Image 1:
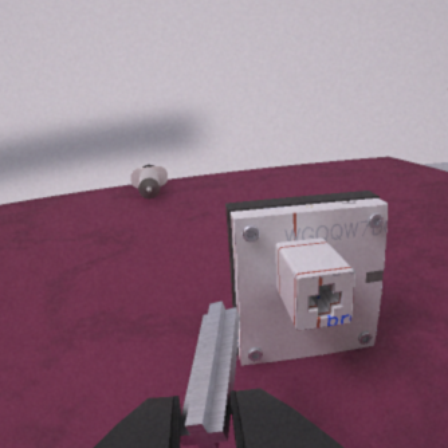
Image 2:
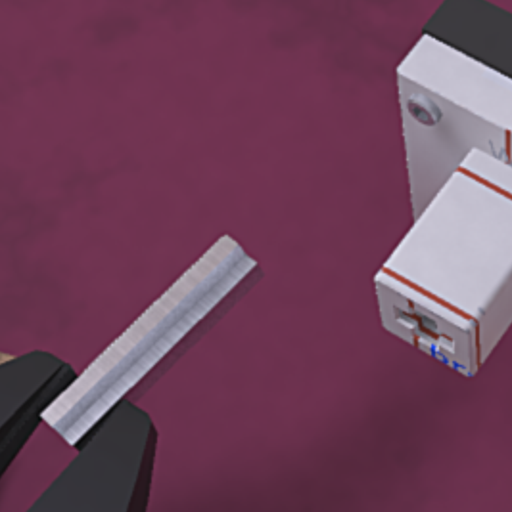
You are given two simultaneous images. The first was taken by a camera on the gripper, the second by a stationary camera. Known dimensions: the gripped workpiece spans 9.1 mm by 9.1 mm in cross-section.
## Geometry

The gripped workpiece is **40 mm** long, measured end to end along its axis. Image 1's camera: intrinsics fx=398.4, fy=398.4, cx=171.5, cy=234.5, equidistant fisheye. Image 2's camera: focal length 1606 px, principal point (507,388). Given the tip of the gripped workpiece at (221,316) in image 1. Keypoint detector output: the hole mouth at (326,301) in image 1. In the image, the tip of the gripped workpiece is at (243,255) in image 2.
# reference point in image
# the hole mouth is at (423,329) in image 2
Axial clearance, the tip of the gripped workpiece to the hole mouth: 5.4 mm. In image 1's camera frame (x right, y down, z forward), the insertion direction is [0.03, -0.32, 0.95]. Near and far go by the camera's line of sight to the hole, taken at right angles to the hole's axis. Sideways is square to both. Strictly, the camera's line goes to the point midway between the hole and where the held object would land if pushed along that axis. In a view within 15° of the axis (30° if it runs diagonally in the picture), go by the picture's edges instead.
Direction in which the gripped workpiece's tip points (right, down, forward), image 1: [0.19, -0.42, 0.89]

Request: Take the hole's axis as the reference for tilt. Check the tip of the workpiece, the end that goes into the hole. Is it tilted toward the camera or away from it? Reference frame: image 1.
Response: Toward the camera

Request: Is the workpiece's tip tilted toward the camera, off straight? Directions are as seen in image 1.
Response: Yes.
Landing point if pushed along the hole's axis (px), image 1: (220,306)
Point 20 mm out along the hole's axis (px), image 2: (351,428)

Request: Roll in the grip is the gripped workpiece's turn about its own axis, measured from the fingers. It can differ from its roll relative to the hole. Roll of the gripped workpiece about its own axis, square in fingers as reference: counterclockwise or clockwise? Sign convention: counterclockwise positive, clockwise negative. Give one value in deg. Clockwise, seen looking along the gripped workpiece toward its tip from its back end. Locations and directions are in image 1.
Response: 16
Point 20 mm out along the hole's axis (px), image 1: (350,339)

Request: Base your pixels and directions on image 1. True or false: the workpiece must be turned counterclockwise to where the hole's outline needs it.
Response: False

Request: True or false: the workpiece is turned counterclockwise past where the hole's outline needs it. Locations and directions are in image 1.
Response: True

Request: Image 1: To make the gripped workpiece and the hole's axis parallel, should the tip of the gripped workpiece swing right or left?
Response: Left

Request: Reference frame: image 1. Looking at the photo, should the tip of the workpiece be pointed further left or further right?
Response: It should be pointed further left.
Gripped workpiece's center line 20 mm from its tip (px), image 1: (213,368)
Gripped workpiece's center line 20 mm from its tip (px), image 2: (153,343)
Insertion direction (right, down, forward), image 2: [0.54, -0.77, 0.34]
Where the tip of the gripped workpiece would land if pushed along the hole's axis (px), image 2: (263,231)

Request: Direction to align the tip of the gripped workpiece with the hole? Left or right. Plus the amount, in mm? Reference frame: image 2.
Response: Right, 29.6 mm

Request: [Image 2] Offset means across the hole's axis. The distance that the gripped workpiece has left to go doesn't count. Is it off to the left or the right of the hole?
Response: left
